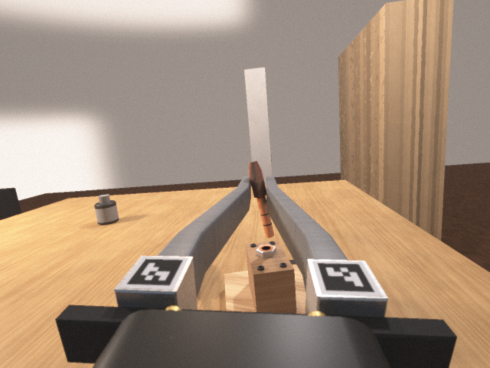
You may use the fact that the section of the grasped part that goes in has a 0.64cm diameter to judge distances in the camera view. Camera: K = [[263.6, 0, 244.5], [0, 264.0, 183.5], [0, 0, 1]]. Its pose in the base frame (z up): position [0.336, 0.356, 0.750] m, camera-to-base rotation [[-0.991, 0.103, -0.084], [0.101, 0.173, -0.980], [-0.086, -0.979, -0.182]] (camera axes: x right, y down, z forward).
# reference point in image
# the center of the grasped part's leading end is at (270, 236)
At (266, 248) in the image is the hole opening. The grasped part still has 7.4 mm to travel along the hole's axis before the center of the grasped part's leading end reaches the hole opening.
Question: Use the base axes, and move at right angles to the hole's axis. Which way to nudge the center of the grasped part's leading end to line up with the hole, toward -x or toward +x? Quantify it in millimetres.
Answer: 3.7 mm +x
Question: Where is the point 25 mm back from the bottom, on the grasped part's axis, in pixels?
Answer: (262, 202)
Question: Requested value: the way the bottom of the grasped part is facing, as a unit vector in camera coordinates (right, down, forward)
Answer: [0.23, 0.97, 0.10]
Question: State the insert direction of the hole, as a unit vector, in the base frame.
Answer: [0.00, 0.00, -1.00]
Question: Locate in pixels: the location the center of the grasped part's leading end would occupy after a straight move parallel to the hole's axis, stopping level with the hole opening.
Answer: (271, 246)
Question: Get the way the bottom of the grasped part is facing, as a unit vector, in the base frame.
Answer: [-0.14, 0.09, -0.99]
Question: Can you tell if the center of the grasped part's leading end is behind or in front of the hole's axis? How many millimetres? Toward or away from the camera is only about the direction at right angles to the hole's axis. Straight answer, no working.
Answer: 1.8 mm behind
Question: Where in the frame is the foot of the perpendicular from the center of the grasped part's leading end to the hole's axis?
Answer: (265, 238)
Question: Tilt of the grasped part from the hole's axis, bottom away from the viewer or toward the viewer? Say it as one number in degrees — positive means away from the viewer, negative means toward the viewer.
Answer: -4
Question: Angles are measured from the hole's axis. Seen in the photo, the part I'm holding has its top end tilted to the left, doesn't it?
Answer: Yes
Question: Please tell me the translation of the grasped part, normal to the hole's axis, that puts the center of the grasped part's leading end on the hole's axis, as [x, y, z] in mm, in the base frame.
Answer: [3.7, 1.3, 0.0]
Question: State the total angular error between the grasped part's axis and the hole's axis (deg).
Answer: 10
